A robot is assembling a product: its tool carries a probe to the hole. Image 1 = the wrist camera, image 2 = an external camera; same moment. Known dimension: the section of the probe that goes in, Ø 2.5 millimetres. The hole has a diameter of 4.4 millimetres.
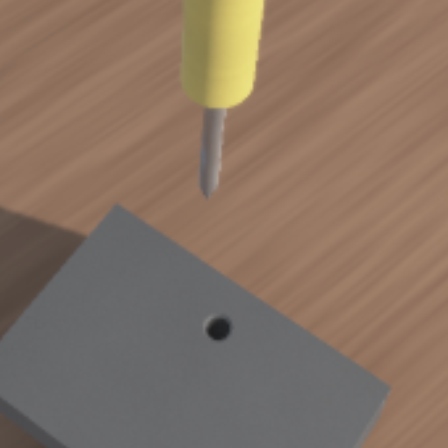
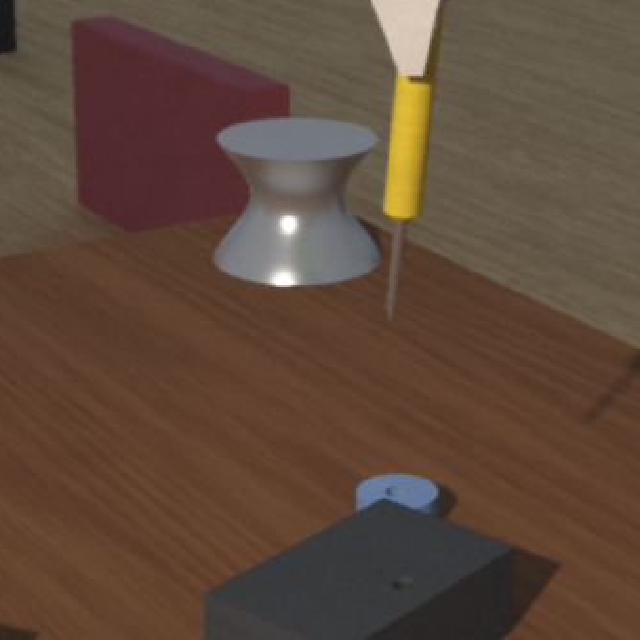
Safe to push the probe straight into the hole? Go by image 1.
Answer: No. Swing the probe's upper end 4 deg left and 5 deg to the near side, pivoting on its tip. Shift the probe 4.1 mm to the far side. Then push it straight in.
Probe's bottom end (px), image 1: [207, 198]
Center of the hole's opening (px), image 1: [217, 327]
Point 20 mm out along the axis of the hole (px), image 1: [215, 288]
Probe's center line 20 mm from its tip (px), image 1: [214, 111]
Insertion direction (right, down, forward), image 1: [-0.04, 0.52, 0.85]
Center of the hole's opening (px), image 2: [403, 583]
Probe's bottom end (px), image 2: [389, 321]
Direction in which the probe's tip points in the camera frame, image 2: [-0.12, 0.93, 0.36]
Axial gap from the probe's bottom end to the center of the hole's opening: 64.2 mm
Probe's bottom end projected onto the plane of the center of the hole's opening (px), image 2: [385, 583]
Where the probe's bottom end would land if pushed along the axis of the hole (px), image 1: [217, 349]
